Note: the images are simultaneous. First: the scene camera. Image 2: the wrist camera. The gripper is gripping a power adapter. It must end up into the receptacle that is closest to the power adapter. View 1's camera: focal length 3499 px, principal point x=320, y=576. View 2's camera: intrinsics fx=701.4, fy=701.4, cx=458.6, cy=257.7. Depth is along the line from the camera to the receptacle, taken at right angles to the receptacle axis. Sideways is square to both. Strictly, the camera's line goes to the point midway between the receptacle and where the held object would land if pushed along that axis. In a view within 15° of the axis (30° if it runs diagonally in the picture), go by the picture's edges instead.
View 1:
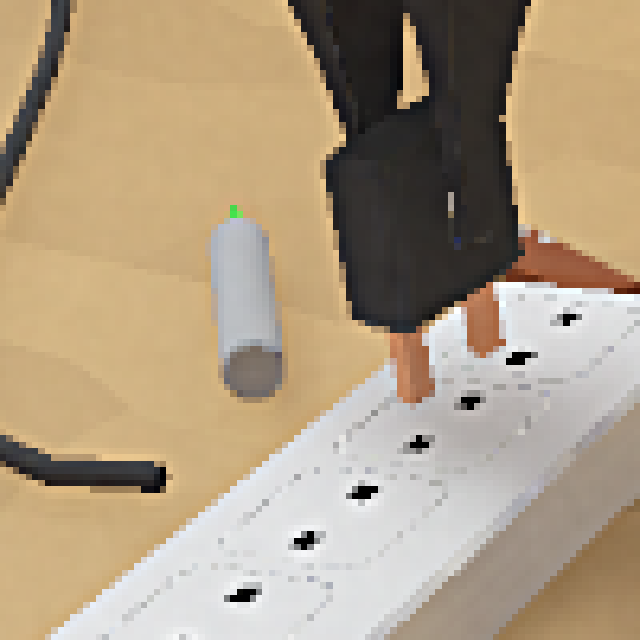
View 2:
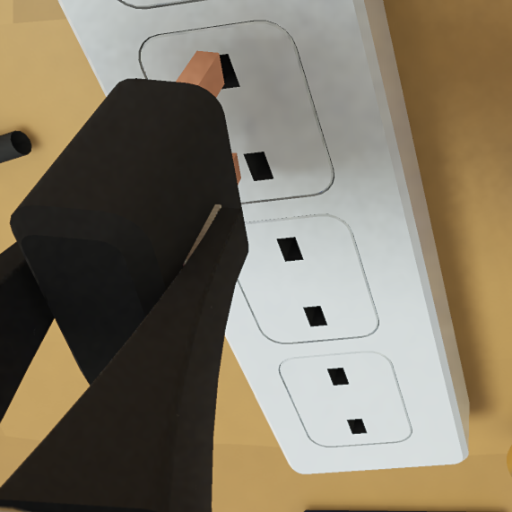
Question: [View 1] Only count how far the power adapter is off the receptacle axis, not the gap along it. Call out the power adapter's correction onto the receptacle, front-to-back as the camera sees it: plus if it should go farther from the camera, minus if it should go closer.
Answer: -4.5 mm
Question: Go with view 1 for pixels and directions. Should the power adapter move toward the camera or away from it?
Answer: toward
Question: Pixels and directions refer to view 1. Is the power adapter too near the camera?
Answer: No
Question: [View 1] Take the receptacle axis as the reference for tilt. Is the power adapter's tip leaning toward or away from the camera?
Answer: It's leaning away from the camera.
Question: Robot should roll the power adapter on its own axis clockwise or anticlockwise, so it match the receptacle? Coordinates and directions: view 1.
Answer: anticlockwise
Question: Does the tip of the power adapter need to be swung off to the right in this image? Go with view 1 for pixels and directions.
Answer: No.
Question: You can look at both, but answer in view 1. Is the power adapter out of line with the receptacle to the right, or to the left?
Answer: right
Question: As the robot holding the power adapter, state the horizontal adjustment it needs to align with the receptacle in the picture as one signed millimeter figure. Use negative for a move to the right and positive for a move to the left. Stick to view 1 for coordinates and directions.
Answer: +2.4 mm
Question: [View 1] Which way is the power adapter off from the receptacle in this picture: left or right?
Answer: right
